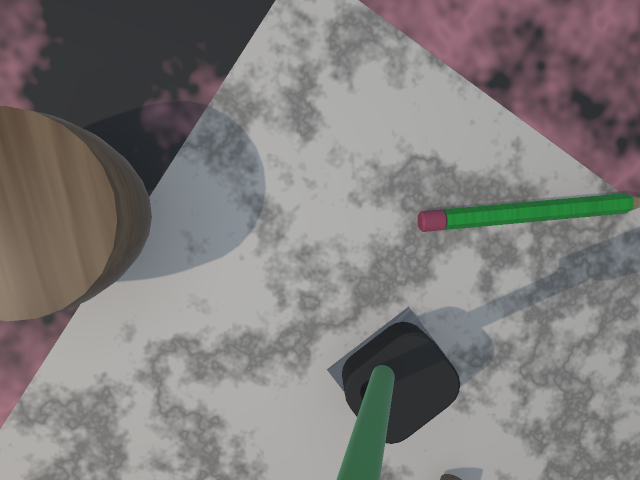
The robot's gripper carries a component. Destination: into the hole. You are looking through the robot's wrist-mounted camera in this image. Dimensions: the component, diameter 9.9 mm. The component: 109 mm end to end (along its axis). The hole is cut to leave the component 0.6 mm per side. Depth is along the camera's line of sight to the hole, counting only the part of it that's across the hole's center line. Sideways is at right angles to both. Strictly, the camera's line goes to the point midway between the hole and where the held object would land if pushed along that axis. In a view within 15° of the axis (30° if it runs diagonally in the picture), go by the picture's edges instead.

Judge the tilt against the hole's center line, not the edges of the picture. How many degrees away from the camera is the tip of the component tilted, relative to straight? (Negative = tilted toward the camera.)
7°
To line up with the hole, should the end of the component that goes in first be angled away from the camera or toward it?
toward
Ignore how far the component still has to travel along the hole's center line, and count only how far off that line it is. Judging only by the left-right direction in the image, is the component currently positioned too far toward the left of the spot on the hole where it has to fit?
No
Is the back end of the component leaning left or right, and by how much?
Left, 12°
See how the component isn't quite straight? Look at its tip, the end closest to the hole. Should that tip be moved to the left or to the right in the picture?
Left
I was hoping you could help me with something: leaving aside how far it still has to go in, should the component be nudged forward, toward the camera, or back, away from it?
back
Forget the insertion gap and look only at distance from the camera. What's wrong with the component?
Too close to the camera.
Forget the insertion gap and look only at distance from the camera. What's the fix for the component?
Move it away from the camera.
